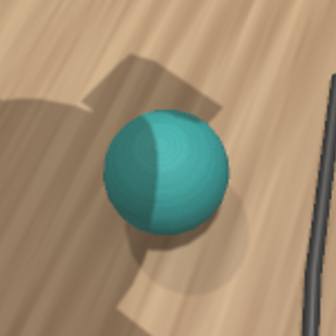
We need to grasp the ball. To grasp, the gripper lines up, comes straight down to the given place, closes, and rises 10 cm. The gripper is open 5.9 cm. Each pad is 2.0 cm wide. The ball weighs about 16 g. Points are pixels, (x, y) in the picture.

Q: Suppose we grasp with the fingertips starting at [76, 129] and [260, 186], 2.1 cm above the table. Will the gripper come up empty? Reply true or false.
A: false
